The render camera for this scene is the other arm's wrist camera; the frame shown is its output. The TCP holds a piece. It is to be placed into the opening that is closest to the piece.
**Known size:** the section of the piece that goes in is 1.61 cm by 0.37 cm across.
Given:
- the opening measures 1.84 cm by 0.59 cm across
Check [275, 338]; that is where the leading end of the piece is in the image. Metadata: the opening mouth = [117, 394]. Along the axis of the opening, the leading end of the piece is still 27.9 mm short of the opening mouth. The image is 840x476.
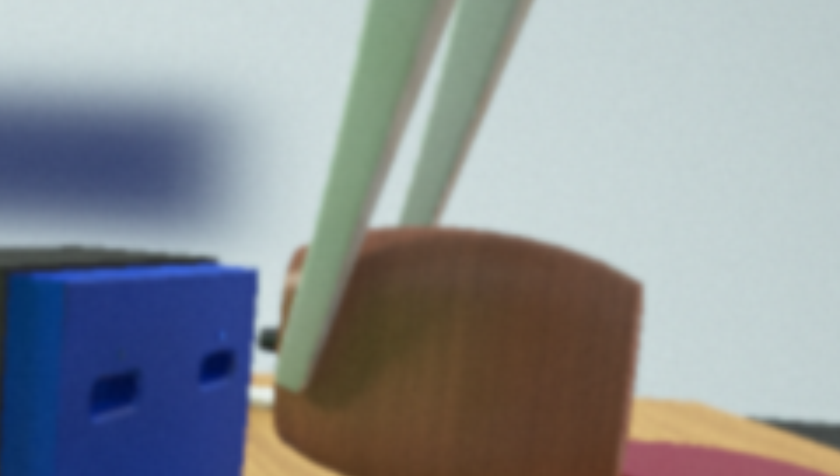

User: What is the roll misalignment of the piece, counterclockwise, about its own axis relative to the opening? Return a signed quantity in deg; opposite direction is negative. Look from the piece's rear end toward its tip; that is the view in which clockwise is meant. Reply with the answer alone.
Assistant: -3
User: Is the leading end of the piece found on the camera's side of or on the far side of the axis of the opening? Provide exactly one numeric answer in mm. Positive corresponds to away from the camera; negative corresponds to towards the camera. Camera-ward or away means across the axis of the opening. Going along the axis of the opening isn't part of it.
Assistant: -5.2
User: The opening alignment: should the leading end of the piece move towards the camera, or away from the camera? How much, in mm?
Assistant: 5.2 mm away
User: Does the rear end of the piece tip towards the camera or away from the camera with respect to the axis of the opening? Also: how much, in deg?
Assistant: 1° towards
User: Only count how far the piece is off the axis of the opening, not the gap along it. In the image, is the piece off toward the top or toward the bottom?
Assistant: Top
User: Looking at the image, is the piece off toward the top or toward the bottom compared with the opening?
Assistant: It's off toward the top of the image.
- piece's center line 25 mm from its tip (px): [434, 358]
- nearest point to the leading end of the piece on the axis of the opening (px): [275, 418]
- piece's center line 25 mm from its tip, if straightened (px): [434, 358]
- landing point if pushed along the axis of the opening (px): [113, 318]
